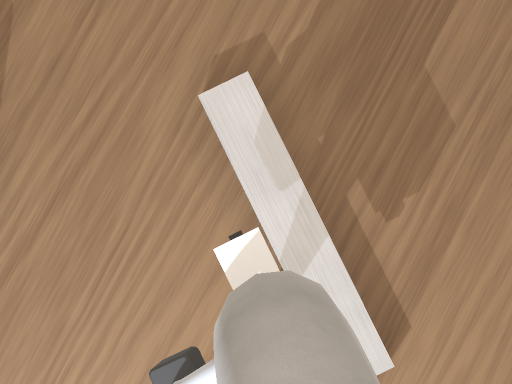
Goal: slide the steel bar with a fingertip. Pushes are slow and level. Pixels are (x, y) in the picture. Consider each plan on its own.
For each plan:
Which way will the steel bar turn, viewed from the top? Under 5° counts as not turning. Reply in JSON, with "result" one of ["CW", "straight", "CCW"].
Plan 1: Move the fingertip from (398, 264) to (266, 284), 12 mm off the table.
{"result": "CW"}
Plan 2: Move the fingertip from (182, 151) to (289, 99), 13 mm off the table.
{"result": "CW"}
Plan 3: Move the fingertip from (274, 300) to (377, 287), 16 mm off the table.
{"result": "CCW"}
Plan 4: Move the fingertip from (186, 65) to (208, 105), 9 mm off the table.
{"result": "straight"}
